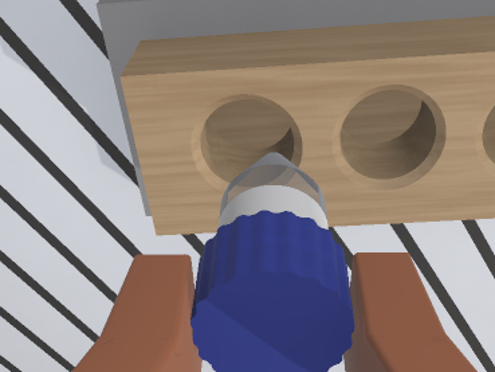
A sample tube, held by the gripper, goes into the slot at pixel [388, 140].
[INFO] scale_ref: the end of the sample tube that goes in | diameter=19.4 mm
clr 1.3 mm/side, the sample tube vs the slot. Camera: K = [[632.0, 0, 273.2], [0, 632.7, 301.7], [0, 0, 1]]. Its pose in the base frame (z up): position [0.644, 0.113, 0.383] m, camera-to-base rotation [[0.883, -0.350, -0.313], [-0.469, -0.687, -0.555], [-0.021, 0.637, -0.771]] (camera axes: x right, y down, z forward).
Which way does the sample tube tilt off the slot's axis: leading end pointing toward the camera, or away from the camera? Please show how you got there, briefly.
If it were straight, the sample tube would be seen about 27° from end-on
It's seen about 30° from end-on
Its back end leans 30 - 27 = 3° away from the camera, so its leading end points toward the camera
So: toward

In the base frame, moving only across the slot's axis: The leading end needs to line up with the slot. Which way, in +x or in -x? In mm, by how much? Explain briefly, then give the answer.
Move right ≈ 25.1 mm, along [0.95, -0.32, 0.00]
Move away from the camera ≈ 7.3 mm, along [-0.32, -0.95, 0.00]
x: 25.1 × 0.95 + 7.3 × -0.32 = 21.5 mm
So: 21.5 mm +x

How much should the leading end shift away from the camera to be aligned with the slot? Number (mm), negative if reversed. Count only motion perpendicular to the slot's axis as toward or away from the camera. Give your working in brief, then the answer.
Leading end at x=273, y=162, slot at x=388, y=140
Gap along the axis ≈ 17.2 mm
Pushed straight in, it lands at x=275, y=127
Its miss has a component of 29.8 px toward the camera
Scale that way ≈ 4.11 px/mm
Offset = 29.8 / 4.11 = 7.3 mm
So: +7.3

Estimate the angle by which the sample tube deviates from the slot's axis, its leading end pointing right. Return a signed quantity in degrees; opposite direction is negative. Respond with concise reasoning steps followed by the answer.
Leading end at x=273, y=162
30 mm back along its center line: x=272, y=252
If it were straight, that would be at x=270, y=245
The difference has a component of 1.4 px right
At about 5.85 px/mm, that's 1.4 / 5.85 = 0.2 mm
Its back end leans asin(0.2 / 30) = 0° that way
So: 0

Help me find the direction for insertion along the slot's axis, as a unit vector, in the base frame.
[0.00, 0.00, -1.00]

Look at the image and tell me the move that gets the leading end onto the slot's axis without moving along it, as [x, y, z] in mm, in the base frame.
[21.5, -14.8, 0.0]

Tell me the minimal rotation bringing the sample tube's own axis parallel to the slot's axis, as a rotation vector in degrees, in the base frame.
[-3, 0, 0]

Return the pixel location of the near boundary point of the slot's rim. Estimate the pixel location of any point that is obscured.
x=385, y=94

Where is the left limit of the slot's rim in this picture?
x=340, y=147

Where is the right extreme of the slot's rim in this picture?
x=437, y=133

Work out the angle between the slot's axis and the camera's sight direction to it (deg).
27

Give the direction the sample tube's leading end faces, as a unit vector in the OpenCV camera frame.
[0.00, -0.67, 0.74]

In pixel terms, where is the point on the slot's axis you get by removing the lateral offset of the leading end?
x=398, y=176
